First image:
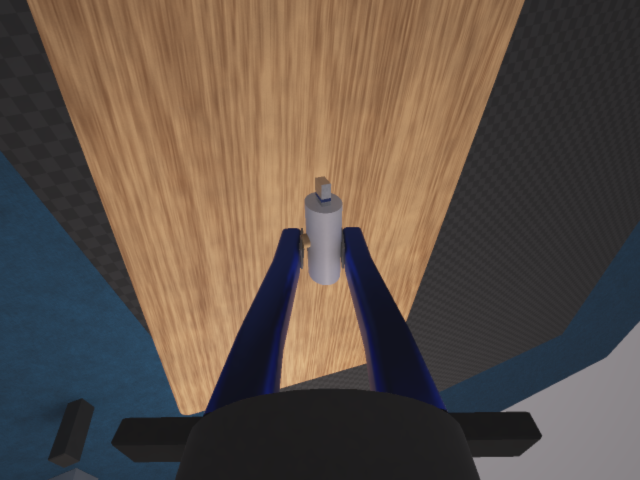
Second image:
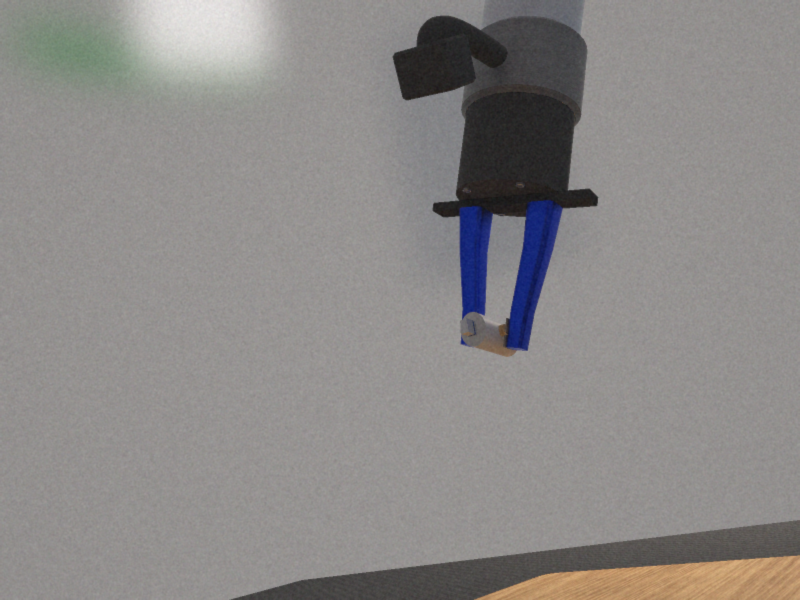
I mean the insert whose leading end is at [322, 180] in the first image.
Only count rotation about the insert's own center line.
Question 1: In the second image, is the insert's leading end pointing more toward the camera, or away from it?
toward
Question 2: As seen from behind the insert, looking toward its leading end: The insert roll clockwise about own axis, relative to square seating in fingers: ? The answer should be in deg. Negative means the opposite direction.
+19.3
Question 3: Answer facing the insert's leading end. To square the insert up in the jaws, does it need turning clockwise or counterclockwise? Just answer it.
clockwise
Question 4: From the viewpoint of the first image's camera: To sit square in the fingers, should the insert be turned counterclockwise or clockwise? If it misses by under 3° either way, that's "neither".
clockwise
